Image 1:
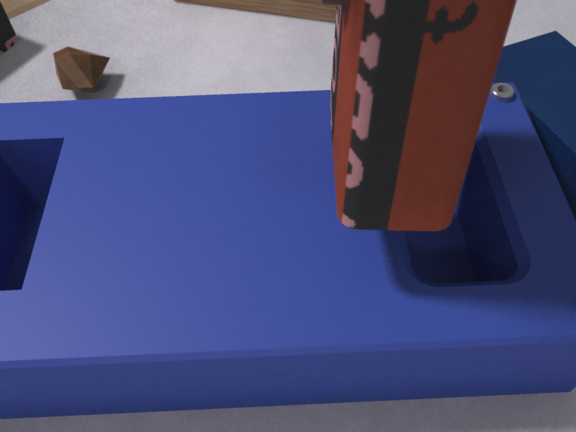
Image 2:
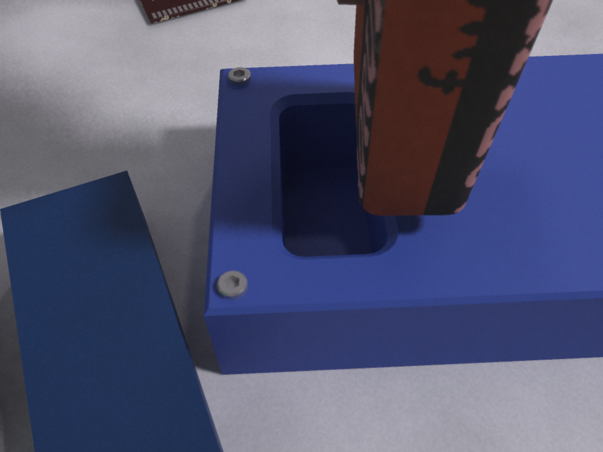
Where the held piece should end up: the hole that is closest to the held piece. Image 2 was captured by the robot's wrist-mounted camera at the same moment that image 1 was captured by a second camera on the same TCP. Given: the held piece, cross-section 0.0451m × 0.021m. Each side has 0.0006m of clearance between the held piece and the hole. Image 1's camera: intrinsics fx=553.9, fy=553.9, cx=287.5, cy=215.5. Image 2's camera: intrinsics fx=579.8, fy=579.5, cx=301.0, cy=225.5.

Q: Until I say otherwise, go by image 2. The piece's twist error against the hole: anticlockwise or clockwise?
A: The twist error is clockwise.
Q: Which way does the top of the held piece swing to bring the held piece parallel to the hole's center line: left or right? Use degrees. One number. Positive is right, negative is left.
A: 0
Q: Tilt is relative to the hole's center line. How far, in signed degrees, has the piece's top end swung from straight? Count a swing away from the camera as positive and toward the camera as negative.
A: -10°
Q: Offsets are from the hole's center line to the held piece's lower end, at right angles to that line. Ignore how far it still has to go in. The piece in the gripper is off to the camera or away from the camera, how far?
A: Away from the camera, 3.2 mm.
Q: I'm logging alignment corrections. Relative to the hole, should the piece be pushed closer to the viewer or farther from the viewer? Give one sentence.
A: It should be pushed closer to the viewer.
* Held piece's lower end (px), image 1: x=383, y=154
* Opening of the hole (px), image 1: x=446, y=188
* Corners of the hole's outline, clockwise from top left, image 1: x=383, y=119, x=470, y=116, x=526, y=274, x=416, y=279
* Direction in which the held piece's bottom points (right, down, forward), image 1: [-0.01, 0.73, 0.68]
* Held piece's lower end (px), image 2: x=405, y=120
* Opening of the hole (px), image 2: x=328, y=166
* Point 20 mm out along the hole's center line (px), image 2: x=330, y=97
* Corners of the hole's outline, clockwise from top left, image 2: x=278, y=100, x=366, y=96, x=391, y=247, x=282, y=252
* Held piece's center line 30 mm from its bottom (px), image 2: x=427, y=7
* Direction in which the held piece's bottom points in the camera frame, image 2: [0.04, 0.46, 0.89]
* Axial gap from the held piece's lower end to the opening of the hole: 12.6 mm
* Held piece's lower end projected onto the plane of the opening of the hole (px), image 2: x=398, y=162
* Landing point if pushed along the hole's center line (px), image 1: x=376, y=192
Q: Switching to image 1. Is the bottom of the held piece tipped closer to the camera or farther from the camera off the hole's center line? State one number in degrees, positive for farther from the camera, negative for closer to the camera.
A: -10
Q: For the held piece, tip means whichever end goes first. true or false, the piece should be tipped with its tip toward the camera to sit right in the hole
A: false
